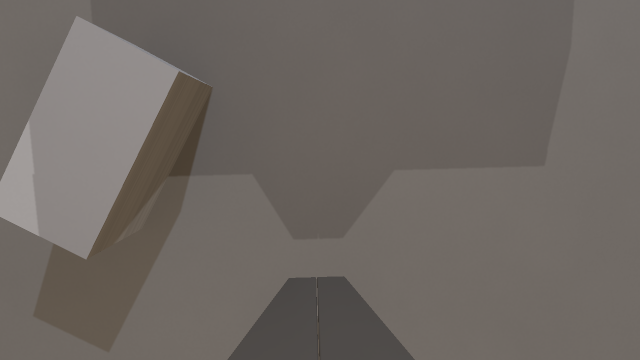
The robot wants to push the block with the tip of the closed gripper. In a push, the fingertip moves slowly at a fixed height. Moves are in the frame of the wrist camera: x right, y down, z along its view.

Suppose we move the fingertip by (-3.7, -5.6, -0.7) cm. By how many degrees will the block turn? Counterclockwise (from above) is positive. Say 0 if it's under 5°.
38

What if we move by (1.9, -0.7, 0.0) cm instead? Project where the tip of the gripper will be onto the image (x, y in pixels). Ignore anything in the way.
(387, 256)
